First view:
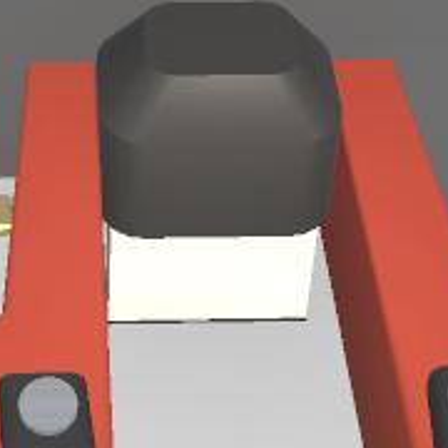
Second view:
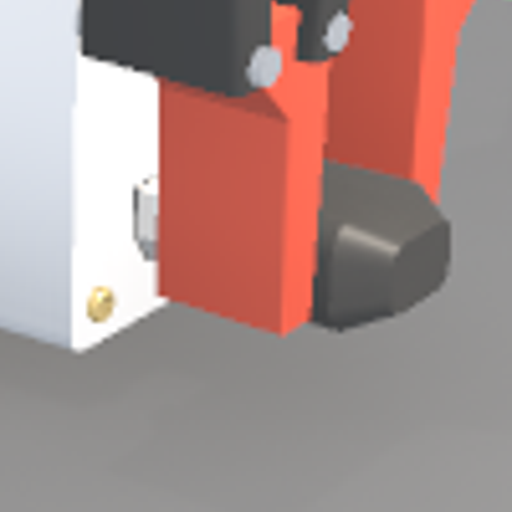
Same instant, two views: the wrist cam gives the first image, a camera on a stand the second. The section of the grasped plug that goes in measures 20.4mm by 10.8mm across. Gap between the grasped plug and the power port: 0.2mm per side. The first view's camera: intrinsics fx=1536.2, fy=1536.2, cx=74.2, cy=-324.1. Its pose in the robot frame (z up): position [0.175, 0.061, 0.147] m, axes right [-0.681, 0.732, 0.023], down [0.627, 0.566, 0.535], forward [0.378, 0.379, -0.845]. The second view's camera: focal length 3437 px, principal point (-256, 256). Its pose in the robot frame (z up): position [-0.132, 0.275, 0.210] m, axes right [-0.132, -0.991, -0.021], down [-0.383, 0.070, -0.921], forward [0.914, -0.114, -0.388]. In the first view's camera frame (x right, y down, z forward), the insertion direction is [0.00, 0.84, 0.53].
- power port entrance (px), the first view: (201, 275)
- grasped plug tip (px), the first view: (202, 275)
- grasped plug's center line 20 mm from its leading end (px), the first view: (212, 146)
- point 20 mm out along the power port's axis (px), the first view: (211, 147)
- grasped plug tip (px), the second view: (179, 203)
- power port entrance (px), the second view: (178, 203)
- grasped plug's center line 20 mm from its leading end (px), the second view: (314, 239)
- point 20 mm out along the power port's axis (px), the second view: (313, 239)
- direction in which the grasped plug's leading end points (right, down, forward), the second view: [-0.77, -0.23, 0.60]
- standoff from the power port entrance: 0 mm
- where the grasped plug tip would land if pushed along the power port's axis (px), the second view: (178, 203)
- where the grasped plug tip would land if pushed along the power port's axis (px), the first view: (202, 276)

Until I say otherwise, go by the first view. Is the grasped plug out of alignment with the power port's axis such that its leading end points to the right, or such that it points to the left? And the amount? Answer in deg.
0°

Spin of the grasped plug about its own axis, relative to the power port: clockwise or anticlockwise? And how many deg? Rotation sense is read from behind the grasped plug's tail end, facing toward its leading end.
0°
